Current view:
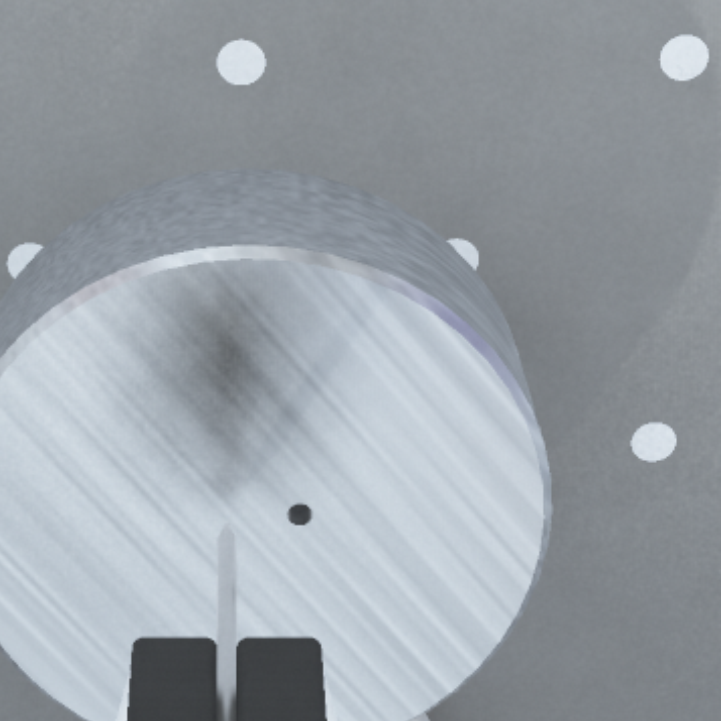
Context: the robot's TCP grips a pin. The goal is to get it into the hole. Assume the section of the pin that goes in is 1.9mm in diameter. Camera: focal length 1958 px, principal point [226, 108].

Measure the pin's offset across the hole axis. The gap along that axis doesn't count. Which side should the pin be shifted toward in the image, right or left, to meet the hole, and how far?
Right, 7.3 mm
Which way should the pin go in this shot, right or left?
It should go right.
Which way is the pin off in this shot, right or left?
It's off to the left.
